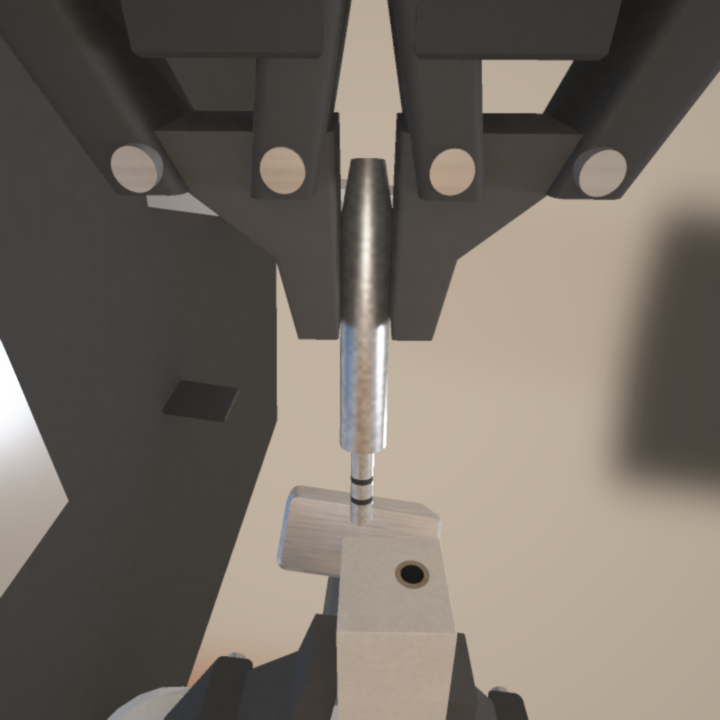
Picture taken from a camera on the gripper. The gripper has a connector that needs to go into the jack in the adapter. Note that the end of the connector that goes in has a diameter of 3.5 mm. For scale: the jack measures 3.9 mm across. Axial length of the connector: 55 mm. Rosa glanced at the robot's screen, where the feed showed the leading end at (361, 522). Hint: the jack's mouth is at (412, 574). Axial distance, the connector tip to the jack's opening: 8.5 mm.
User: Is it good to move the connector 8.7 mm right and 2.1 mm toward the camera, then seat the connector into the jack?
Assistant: Not yet. Swing the connector's tail end 9 degrees toward the camera, pivoting on its leading end. Then make that move, and guide it straight in.

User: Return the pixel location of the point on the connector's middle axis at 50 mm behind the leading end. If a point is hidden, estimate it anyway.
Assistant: (367, 198)

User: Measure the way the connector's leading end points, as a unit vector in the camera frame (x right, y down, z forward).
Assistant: [-0.02, 0.96, 0.28]

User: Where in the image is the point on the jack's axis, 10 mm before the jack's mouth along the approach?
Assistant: (415, 528)

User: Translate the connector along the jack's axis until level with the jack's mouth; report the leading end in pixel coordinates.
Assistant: (360, 560)

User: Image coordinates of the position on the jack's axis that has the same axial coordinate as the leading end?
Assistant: (415, 535)
